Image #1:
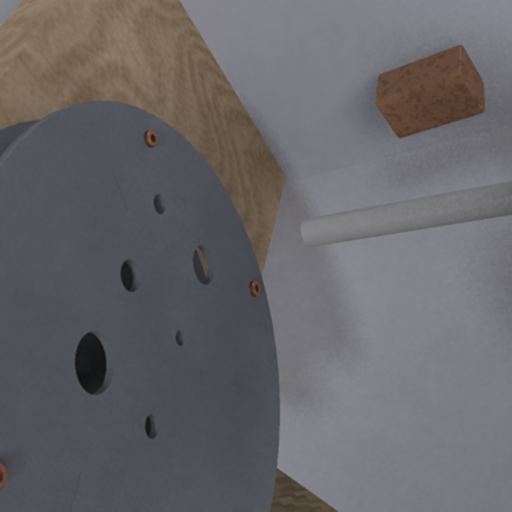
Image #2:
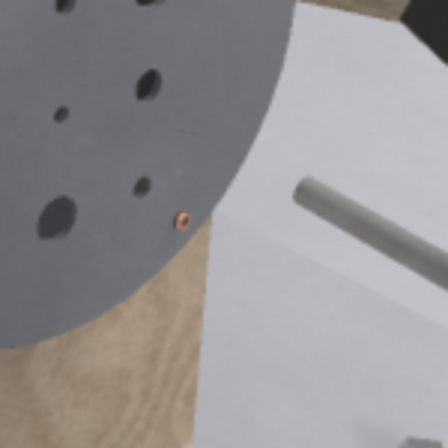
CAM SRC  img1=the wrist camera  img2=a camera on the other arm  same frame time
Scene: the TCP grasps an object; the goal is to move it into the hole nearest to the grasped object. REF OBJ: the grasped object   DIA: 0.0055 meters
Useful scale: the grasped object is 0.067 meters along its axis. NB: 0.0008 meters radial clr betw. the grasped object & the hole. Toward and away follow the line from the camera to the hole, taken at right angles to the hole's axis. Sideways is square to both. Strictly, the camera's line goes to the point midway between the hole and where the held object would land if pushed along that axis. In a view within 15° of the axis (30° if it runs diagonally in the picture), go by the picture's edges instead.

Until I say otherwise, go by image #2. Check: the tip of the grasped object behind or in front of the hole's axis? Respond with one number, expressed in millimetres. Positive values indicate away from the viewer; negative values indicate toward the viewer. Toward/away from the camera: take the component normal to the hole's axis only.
2.5

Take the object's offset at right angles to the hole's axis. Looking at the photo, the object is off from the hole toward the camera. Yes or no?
No

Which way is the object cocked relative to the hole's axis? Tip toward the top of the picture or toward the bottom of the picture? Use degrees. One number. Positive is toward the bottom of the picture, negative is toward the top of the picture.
-2

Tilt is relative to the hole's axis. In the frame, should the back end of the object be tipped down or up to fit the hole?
up

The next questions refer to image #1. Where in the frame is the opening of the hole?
(130, 275)

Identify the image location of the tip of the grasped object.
(306, 233)

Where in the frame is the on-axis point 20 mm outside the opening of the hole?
(208, 264)

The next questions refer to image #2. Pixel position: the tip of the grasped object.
(303, 190)

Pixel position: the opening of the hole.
(148, 86)

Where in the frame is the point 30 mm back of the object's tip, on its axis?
(443, 269)

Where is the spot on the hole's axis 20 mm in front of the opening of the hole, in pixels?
(222, 123)

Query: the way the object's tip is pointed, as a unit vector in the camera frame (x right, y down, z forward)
[-0.61, -0.34, 0.71]

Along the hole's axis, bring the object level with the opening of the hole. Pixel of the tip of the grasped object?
(146, 108)

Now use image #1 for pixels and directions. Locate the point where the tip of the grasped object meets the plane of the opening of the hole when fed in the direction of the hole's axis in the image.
(137, 259)

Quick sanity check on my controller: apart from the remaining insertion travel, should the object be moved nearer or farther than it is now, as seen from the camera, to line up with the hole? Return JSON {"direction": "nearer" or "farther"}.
{"direction": "nearer"}

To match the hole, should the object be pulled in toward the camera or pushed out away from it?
Pulled in
